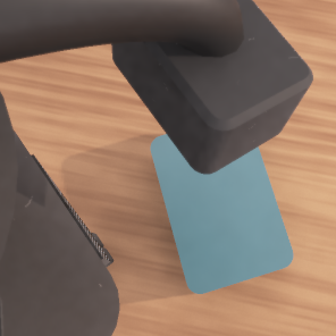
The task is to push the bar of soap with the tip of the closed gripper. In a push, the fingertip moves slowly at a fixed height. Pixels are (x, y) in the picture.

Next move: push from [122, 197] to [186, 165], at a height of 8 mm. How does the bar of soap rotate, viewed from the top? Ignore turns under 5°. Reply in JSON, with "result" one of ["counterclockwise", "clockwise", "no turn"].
{"result": "clockwise"}
